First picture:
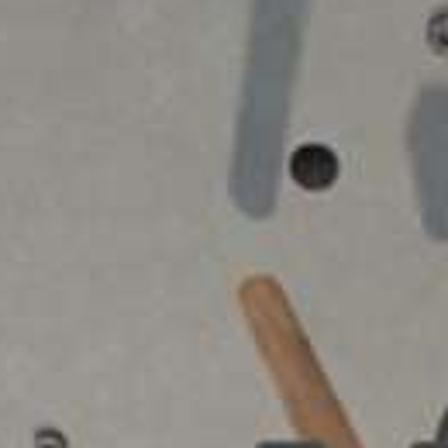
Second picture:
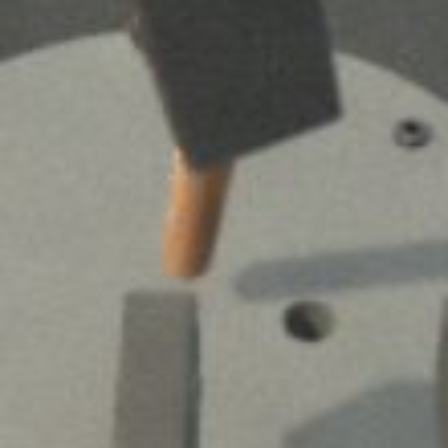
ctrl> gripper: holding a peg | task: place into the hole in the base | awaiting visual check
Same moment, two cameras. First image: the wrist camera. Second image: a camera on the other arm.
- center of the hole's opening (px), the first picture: [314, 167]
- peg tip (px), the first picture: [258, 294]
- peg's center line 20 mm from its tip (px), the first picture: [297, 375]
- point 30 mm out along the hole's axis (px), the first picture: [286, 278]
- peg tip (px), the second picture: [186, 257]
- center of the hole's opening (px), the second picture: [309, 321]
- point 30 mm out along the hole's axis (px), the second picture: [323, 115]
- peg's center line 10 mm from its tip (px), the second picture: [194, 215]
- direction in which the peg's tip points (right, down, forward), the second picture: [-0.13, 0.33, 0.94]
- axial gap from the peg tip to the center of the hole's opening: 8.5 mm
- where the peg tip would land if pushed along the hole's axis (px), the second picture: [187, 310]
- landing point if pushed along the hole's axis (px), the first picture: [267, 263]

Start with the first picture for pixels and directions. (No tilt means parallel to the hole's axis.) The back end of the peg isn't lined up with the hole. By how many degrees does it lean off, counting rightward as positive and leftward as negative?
+18°

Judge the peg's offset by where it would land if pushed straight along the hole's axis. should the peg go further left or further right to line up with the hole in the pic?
further right

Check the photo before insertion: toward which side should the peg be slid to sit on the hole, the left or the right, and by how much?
The right, 2.4 mm

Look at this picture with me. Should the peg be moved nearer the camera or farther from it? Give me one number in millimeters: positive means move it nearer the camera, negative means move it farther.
+13.0 mm

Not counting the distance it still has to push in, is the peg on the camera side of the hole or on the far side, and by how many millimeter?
On the far side, 13.0 mm.

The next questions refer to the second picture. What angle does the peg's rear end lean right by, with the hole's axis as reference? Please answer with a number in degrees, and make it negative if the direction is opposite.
6

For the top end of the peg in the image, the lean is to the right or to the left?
right
